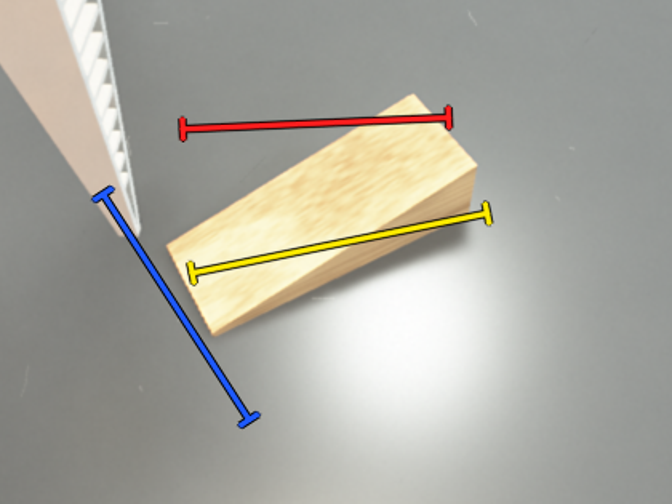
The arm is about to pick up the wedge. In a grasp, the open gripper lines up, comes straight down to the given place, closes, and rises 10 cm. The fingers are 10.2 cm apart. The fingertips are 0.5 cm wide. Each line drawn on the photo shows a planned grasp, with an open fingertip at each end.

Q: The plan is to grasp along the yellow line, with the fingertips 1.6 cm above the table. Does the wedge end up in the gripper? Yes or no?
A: No
